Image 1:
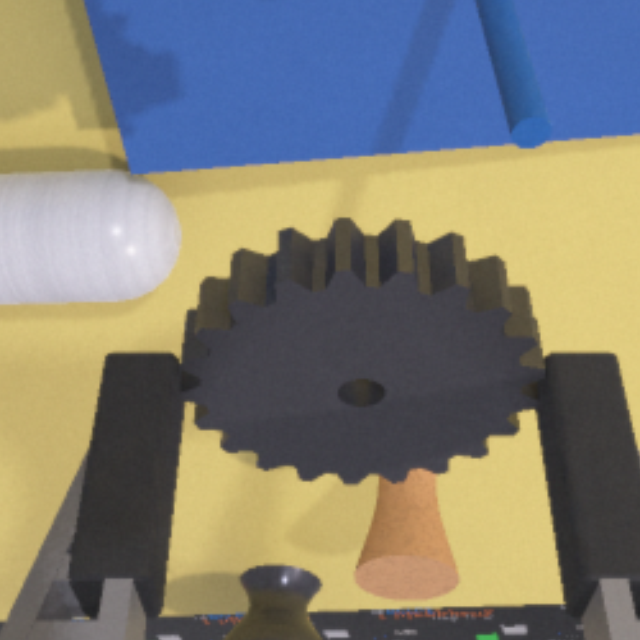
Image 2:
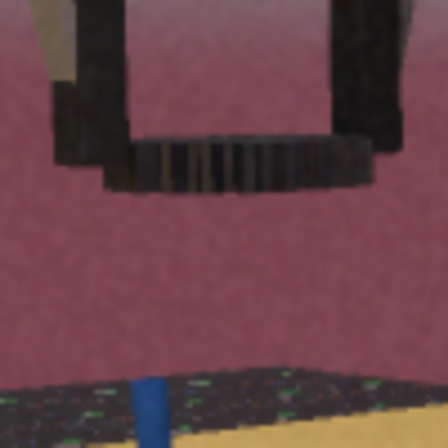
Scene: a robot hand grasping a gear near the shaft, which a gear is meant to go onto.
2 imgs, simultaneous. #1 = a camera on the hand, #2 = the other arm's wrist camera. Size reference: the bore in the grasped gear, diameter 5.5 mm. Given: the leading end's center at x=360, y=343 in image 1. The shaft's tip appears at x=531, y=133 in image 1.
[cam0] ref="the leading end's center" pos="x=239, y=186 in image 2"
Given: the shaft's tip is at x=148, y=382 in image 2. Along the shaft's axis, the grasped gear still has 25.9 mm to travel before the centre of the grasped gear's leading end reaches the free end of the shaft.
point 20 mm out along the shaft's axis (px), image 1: x=563, y=244
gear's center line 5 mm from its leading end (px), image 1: x=361, y=376
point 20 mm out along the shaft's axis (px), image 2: x=136, y=247
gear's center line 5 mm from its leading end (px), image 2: x=238, y=154
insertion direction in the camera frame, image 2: [0.06, 0.98, 0.18]
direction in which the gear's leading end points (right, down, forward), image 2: [0.01, 0.99, 0.14]
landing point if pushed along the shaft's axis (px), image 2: x=252, y=350
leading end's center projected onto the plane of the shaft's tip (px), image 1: x=344, y=193
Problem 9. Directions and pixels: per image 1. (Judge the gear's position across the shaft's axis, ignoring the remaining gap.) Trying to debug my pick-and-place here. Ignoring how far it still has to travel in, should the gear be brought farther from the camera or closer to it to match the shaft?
Closer
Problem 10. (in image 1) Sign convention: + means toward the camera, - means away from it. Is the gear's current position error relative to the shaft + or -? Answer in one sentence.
The error is -.
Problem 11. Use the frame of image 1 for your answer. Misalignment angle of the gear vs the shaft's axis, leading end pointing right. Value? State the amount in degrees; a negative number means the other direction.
4
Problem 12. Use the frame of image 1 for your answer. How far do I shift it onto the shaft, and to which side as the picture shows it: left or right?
25.6 mm to the right
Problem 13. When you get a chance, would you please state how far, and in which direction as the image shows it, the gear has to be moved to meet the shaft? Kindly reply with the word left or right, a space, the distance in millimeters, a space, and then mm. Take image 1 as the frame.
right 25.6 mm
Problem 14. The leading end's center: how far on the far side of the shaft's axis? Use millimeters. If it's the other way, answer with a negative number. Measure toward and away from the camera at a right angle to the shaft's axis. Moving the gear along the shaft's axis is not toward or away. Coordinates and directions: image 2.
20.2
